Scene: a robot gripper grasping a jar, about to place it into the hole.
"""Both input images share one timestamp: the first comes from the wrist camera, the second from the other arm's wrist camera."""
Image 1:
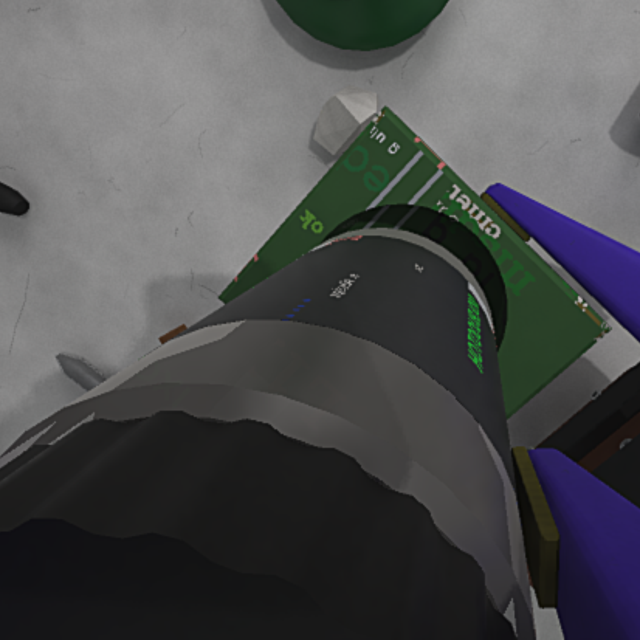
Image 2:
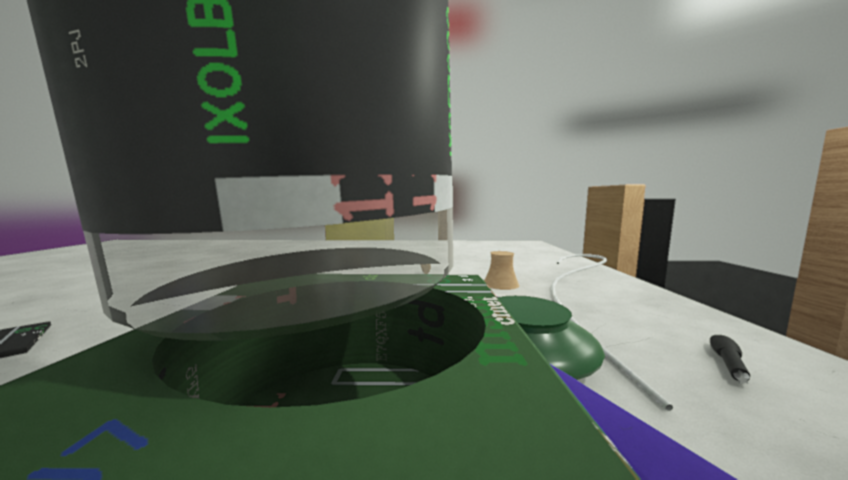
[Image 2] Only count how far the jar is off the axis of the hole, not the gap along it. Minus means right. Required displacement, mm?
-6 mm
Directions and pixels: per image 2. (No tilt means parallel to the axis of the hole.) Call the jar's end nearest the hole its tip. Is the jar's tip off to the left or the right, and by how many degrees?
The right, 3°
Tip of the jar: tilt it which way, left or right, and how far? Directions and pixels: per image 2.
3° to the left
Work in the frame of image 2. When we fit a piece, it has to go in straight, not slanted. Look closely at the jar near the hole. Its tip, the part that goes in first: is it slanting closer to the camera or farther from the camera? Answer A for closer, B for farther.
B
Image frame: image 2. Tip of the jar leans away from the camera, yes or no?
Yes
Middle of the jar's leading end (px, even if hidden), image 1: (383, 334)
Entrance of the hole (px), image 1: (401, 309)
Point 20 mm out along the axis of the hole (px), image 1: (389, 329)
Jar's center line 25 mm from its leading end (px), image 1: (364, 375)
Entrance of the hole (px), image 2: (341, 315)
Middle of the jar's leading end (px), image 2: (310, 274)
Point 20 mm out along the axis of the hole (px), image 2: (338, 222)
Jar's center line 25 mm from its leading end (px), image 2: (296, 150)
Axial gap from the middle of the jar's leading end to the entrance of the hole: 9 mm
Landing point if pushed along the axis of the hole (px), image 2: (312, 316)
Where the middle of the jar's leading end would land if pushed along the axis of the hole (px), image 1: (389, 325)
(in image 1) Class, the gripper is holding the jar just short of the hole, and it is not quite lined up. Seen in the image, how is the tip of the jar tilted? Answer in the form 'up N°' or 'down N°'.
up 4°
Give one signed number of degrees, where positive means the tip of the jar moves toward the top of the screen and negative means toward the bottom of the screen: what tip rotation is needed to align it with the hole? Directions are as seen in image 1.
-4
